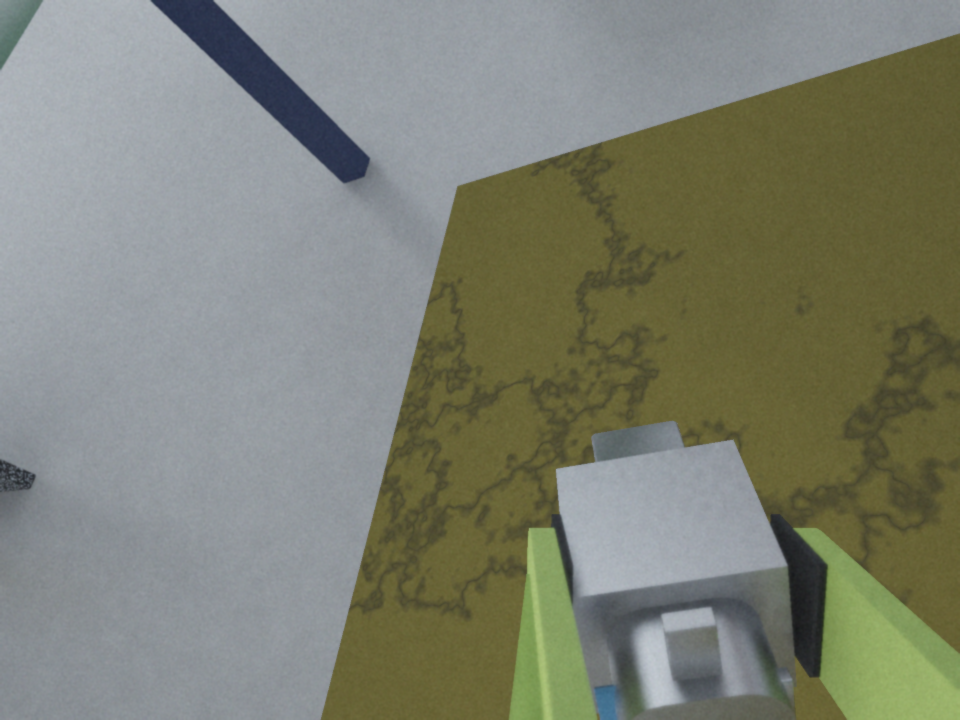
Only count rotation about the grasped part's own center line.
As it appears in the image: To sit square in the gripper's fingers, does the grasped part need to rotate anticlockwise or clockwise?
clockwise
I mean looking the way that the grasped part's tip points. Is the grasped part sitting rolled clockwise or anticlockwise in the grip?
anticlockwise
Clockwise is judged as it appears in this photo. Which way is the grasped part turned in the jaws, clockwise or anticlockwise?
anticlockwise
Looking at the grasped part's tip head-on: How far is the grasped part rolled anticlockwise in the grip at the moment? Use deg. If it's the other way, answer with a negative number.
-11.9
